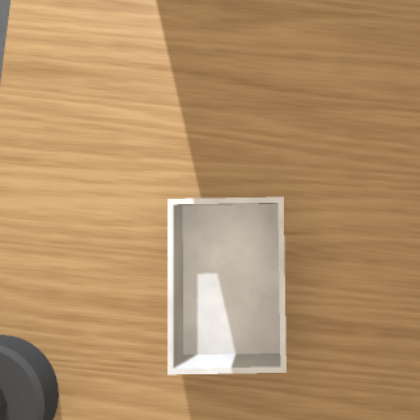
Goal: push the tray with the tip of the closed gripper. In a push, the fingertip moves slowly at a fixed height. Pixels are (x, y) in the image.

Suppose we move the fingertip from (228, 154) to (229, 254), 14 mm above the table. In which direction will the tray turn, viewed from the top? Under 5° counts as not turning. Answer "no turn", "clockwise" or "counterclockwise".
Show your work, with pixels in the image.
In the image, it goes mostly down.
The center of mass is at (230, 280).
The push's line passes through the center of mass.
Pushing down, through the center of mass, slides it with almost no turn.
Answer: no turn
